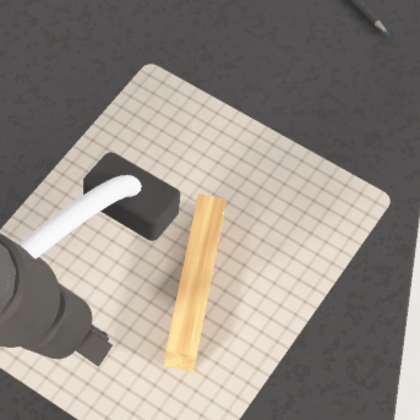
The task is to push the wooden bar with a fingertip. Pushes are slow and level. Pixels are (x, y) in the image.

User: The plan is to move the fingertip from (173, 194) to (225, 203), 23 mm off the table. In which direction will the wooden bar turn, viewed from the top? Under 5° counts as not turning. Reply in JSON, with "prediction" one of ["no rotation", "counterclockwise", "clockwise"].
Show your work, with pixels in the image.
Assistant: In the image, it goes mostly right.
The center of mass is at (195, 280). Projected to the push's height, it's at (196, 276).
The push's line passes above the center of mass.
Pushing right, above the center of mass, turns it clockwise.
Answer: {"prediction": "clockwise"}
